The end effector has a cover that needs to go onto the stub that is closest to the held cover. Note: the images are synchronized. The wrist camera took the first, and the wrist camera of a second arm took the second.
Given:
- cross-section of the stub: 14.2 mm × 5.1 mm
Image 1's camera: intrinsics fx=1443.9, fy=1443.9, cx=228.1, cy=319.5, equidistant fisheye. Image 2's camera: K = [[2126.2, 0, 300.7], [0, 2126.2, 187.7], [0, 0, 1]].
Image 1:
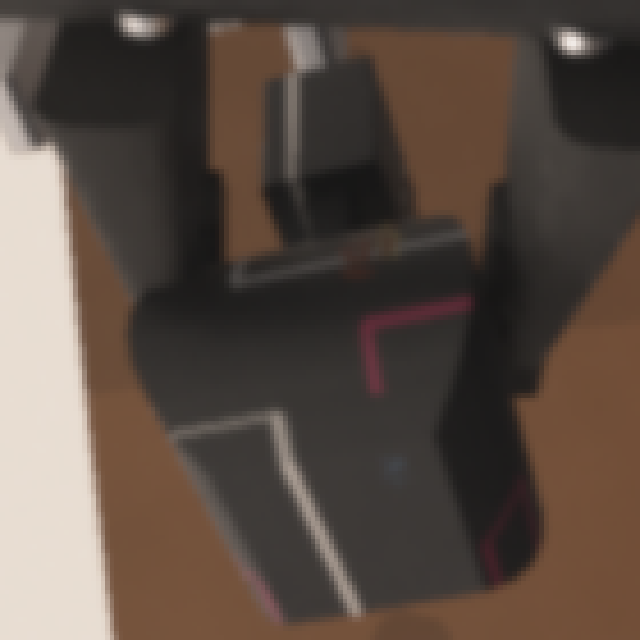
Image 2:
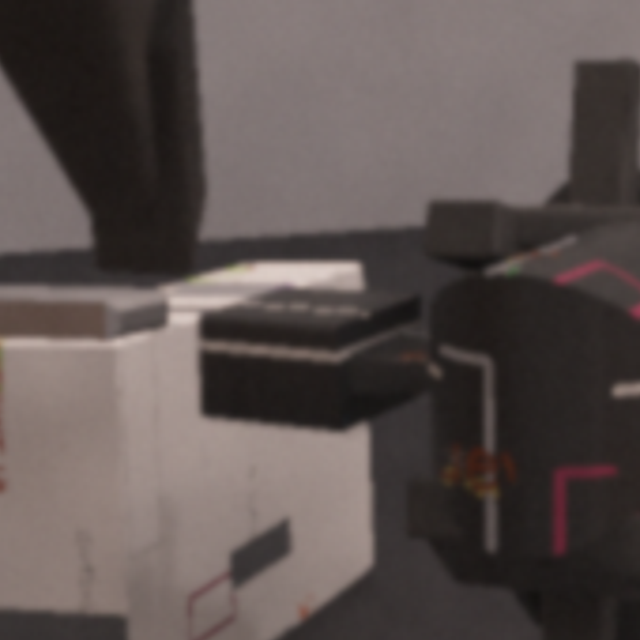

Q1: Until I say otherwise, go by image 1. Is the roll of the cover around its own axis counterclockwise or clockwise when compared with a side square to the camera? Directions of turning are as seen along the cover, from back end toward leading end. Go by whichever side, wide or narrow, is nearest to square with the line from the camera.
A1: counterclockwise
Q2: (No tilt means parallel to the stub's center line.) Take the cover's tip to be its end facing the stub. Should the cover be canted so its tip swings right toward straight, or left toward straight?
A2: Right
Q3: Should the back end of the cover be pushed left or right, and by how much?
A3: Left, 3°
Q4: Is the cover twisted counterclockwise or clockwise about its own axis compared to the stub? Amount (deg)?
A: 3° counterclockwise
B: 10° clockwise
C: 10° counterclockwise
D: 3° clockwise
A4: A
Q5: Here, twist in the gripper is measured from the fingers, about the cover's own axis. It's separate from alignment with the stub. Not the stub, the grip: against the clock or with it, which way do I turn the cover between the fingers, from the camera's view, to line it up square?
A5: with
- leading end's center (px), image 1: [342, 139]
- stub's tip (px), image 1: [313, 63]
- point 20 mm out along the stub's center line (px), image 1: [307, 160]
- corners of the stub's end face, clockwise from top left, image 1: [292, 27], [312, 24], [333, 98], [313, 101]
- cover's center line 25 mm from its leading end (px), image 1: [347, 283]
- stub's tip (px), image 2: [145, 315]
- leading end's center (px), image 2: [244, 349]
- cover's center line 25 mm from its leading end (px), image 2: [421, 365]
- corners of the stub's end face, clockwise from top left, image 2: [119, 311], [169, 300], [170, 319], [120, 331]
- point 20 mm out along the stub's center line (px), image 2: [277, 319]
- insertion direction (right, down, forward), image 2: [-0.87, 0.01, 0.50]
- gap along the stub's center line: 15.6 mm
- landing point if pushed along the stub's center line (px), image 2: [142, 345]
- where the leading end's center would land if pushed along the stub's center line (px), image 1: [344, 65]
